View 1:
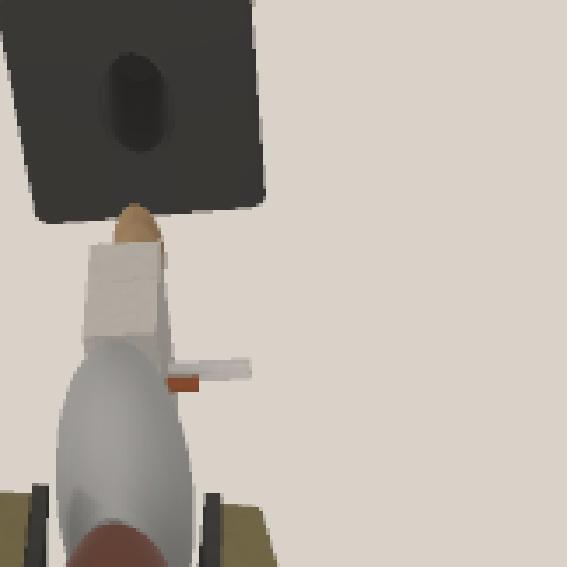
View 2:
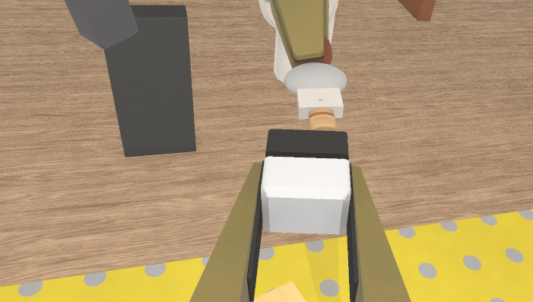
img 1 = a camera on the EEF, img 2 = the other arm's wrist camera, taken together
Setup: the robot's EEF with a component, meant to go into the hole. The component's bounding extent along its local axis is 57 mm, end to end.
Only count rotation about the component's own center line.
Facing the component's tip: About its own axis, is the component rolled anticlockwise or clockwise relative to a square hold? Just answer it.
Clockwise
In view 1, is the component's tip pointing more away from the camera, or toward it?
Away
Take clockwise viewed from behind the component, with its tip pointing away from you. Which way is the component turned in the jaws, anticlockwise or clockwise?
Anticlockwise
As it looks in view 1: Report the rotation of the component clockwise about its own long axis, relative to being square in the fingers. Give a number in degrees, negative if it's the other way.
-8
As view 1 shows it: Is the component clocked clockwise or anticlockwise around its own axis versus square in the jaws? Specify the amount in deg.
8° anticlockwise
